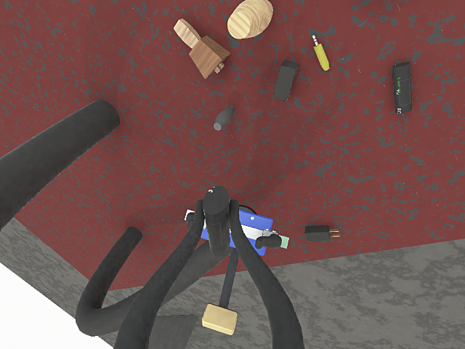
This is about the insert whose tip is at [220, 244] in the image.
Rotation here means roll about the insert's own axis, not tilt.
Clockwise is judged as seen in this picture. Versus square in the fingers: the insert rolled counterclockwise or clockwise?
clockwise

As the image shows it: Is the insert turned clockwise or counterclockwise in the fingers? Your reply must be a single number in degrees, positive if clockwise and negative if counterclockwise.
19.9

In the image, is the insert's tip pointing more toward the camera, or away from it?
away

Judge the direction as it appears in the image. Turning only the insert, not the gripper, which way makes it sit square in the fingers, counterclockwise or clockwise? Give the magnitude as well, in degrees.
counterclockwise, 19.9°

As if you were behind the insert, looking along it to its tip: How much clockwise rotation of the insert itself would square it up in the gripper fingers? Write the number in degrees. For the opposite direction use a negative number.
-19.9
